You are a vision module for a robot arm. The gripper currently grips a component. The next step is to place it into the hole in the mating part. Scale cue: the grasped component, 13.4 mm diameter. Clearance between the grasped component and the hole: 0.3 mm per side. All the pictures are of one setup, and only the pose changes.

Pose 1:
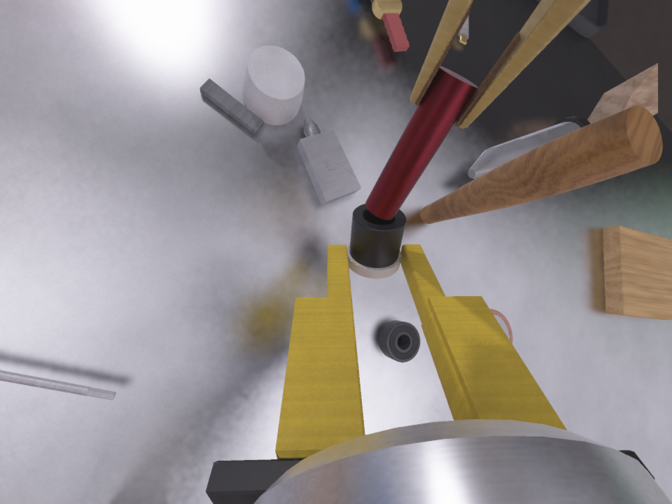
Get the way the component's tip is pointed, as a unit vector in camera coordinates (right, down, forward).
[-0.36, 0.67, 0.65]

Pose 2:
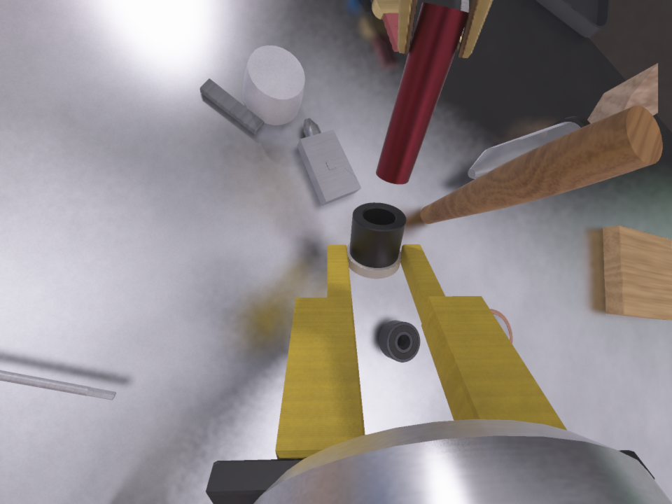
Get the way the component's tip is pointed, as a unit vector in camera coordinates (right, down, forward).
[-0.17, 0.74, 0.65]

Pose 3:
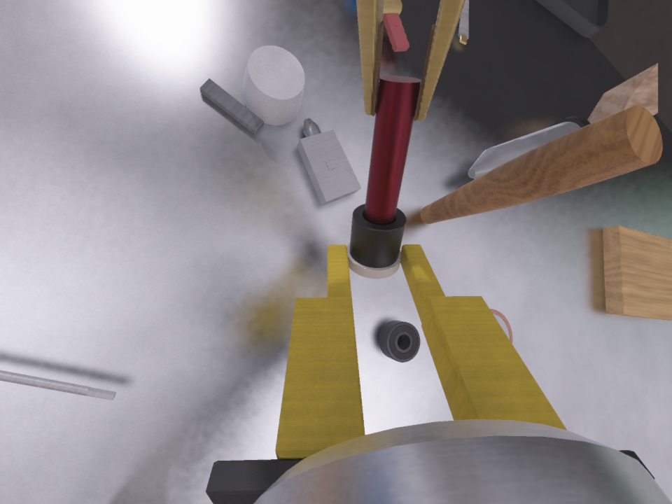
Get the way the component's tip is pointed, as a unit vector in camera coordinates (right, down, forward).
[-0.04, 0.77, 0.63]

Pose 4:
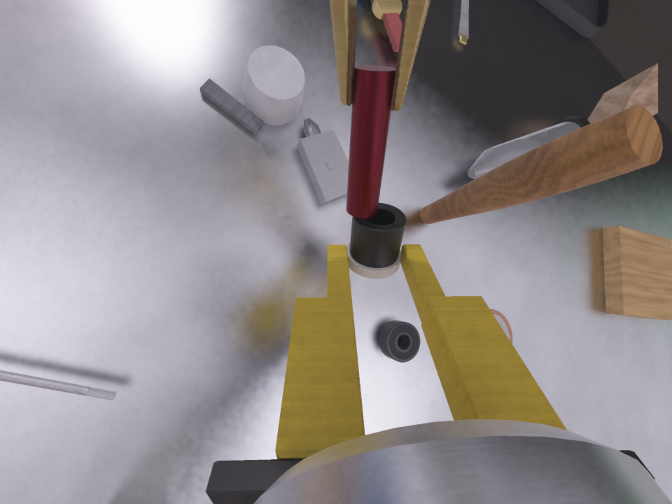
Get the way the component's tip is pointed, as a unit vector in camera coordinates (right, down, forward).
[-0.03, 0.77, 0.63]

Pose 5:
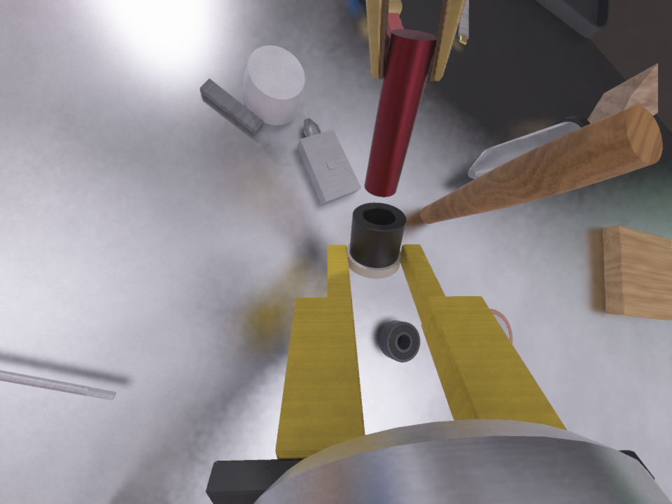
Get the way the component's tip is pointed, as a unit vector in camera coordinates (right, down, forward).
[-0.08, 0.68, 0.73]

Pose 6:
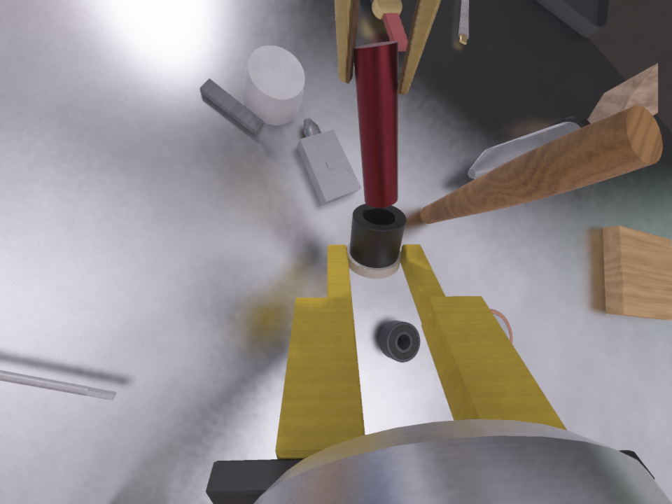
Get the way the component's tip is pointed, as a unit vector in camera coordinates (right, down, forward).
[0.12, 0.78, 0.62]

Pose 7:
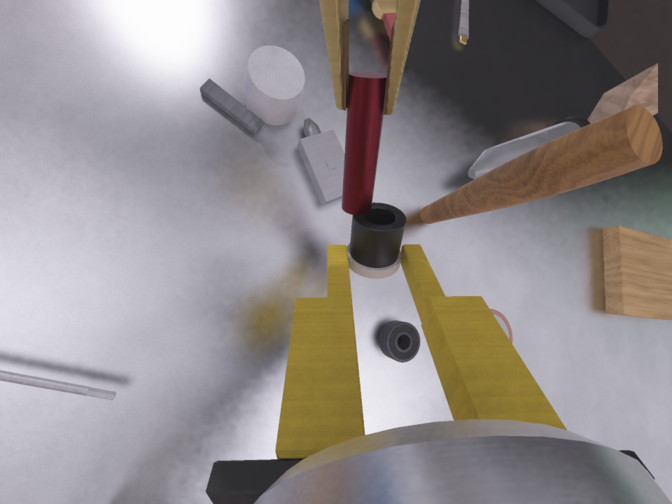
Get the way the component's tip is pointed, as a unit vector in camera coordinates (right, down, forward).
[-0.04, 0.77, 0.63]
